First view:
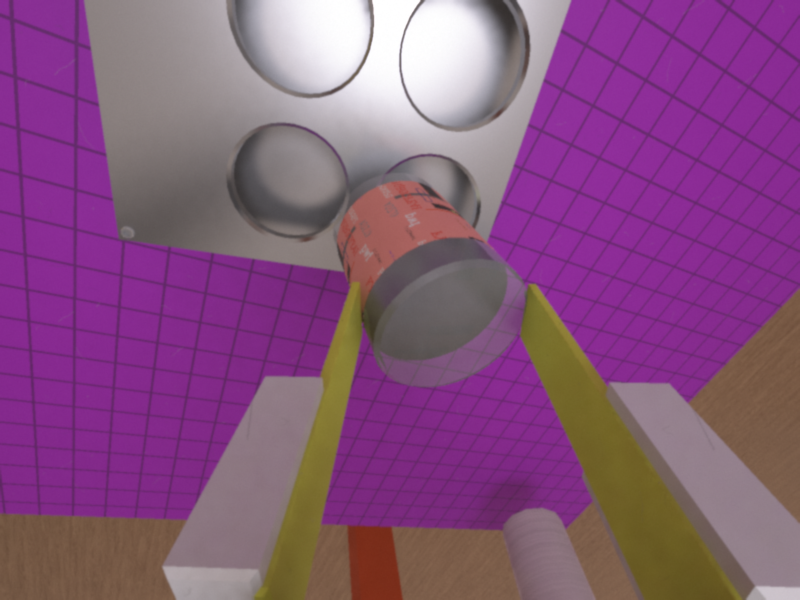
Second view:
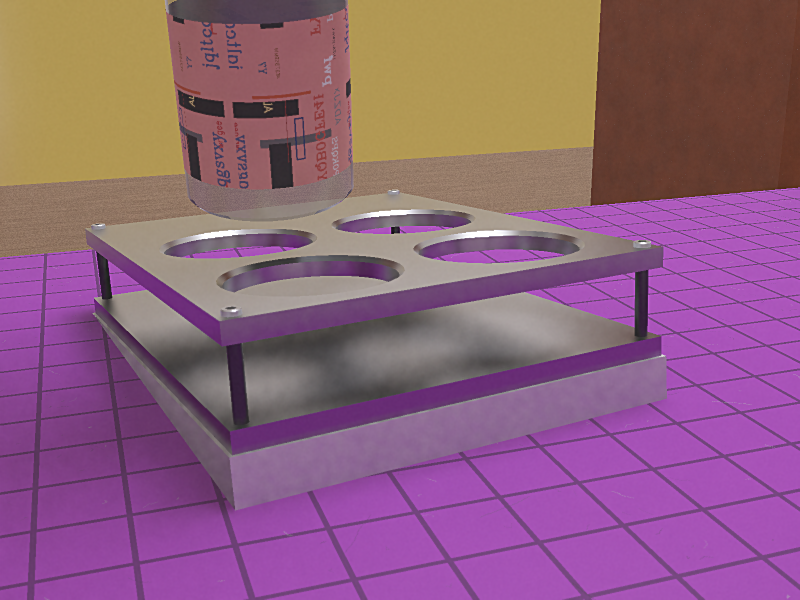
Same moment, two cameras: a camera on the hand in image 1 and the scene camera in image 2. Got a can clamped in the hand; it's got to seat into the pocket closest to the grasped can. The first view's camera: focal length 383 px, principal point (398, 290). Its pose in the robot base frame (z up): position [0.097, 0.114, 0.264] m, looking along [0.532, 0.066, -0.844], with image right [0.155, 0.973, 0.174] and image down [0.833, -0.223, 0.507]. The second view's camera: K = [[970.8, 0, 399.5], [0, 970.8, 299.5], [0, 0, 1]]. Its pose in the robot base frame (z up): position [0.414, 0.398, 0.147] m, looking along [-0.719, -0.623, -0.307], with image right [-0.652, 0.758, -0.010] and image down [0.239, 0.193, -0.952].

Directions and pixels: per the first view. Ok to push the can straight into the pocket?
Not yet. Swing the can's rear end 9° to the left and 11° nearer to the camera, pivoting on its leading end. Move the can 22.1 mm to the right and 9.1 mm further from the camera. Then slide it straight in.
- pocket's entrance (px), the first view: (426, 211)
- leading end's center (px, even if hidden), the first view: (390, 228)
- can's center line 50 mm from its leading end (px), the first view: (423, 281)
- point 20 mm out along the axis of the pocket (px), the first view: (431, 223)
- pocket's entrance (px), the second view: (311, 273)
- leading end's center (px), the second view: (271, 191)
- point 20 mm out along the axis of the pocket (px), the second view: (307, 218)
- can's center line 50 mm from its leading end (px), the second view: (261, 55)
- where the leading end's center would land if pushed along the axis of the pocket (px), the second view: (277, 264)
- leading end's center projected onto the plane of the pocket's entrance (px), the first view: (386, 211)
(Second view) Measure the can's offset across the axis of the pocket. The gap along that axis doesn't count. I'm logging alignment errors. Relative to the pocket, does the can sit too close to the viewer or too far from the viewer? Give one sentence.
It sits too far from the viewer.
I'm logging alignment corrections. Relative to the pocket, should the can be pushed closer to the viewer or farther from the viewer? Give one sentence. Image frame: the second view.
It should be pushed closer to the viewer.
